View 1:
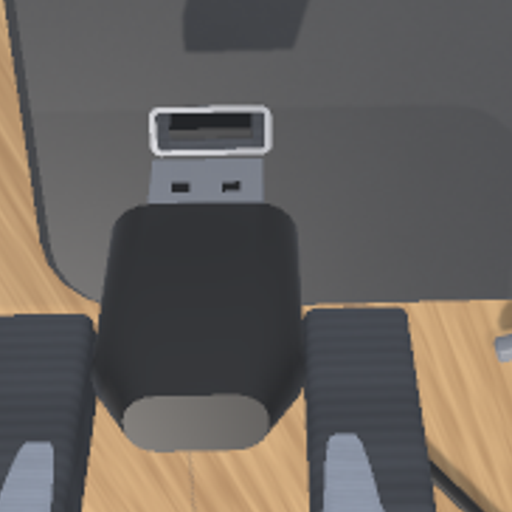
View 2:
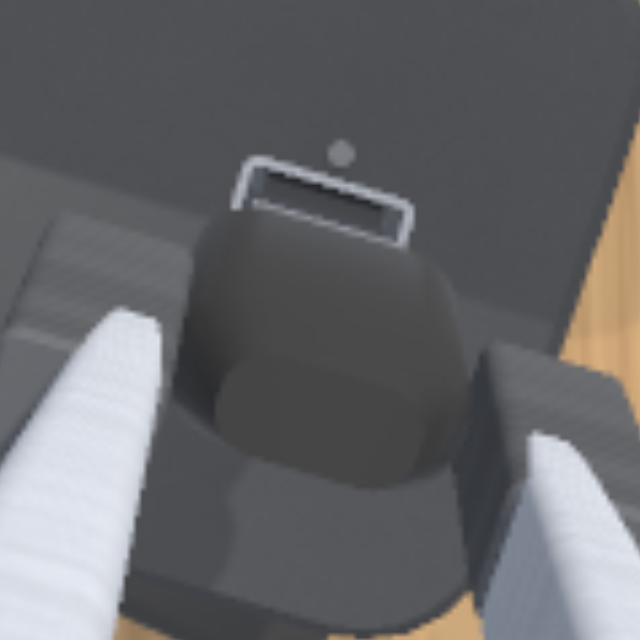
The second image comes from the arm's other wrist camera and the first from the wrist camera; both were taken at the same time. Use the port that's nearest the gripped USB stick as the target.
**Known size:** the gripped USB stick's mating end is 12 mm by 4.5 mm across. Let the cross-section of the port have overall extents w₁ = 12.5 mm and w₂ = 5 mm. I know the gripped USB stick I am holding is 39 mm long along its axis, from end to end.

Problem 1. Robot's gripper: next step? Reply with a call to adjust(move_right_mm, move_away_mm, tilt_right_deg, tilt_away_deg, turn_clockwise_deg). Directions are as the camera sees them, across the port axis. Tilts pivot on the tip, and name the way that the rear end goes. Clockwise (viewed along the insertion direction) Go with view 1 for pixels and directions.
adjust(0.1, 0.1, 1, 0, 0)
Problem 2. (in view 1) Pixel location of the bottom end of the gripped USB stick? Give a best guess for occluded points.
[208, 175]
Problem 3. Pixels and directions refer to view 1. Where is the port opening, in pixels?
[210, 131]
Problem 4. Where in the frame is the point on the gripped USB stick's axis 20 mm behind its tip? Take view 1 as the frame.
[202, 288]
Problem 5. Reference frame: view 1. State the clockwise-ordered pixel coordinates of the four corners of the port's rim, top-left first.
[154, 113], [264, 111], [265, 148], [157, 150]
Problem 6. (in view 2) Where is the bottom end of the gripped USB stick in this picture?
[320, 248]
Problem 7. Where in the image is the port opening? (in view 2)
[321, 216]
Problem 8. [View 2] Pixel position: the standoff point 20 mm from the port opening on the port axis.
[318, 287]
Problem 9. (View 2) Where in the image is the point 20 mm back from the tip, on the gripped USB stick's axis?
[320, 328]
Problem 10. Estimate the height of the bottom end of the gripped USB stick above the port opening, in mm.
9.4
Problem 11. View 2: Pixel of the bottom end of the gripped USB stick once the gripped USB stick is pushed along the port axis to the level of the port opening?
[321, 217]
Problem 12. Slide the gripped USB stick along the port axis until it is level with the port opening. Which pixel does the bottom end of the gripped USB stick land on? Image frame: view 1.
[210, 130]
